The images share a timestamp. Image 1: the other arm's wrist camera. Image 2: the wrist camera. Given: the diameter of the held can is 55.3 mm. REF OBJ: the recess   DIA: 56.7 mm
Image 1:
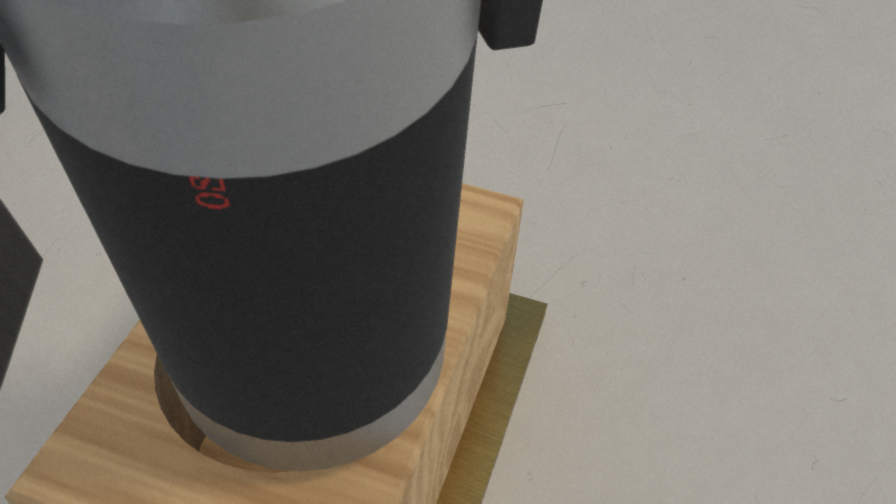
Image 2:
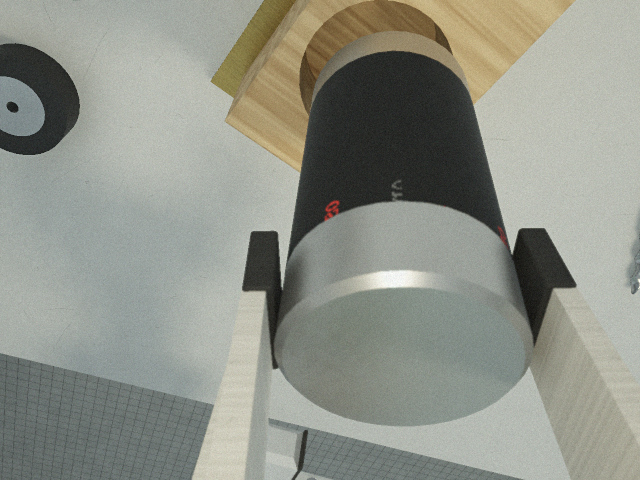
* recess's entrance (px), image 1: x=289, y=354
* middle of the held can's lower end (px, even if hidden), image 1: x=311, y=345
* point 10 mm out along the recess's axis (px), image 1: x=284, y=325
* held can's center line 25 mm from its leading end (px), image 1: x=300, y=280
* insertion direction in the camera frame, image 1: [-0.05, 0.68, 0.73]
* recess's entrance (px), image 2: x=376, y=82
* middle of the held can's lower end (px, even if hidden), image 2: x=389, y=104
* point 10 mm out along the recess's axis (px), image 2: x=378, y=92
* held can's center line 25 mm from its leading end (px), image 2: x=391, y=143
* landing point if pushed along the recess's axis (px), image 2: x=387, y=96
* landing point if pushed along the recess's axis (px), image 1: x=314, y=368

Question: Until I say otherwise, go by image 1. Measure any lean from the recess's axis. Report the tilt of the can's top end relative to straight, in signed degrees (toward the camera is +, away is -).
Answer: +9°

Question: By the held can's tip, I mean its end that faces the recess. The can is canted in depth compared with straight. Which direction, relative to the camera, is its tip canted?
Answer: Away from the camera

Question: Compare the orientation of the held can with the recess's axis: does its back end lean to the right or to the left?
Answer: left

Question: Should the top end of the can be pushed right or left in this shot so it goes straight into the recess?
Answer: Right.

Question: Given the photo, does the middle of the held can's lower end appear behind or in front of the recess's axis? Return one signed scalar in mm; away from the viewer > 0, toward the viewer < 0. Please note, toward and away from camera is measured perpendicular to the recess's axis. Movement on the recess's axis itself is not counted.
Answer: -4.7

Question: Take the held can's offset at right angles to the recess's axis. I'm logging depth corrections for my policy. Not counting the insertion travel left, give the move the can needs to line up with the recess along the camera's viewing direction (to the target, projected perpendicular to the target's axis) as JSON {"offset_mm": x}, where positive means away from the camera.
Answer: {"offset_mm": 4.7}

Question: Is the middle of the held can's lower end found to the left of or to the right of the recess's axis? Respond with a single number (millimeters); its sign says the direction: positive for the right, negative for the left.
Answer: 4.9

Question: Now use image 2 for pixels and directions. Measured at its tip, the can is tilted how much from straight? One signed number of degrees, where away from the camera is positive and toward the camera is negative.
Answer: -8°
